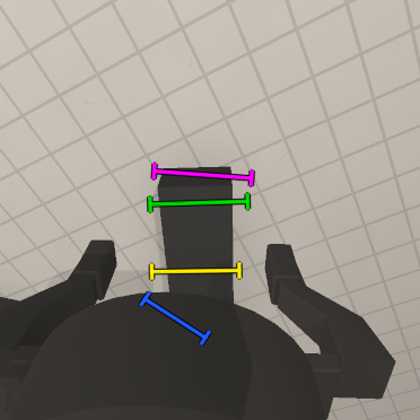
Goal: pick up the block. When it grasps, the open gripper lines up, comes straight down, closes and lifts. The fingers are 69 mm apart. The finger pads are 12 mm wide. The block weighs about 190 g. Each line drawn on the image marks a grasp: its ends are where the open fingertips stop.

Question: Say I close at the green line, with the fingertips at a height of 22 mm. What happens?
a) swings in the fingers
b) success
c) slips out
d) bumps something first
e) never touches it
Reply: b
